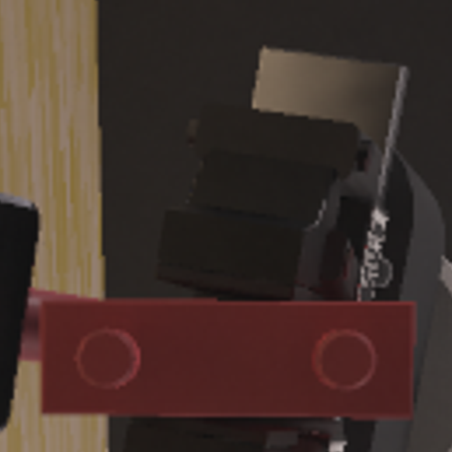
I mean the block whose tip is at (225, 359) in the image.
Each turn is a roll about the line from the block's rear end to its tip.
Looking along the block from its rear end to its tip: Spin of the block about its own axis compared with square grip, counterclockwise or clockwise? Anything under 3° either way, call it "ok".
clockwise
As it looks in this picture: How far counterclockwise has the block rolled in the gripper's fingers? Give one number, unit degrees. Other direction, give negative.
+10
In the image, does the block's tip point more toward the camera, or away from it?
toward
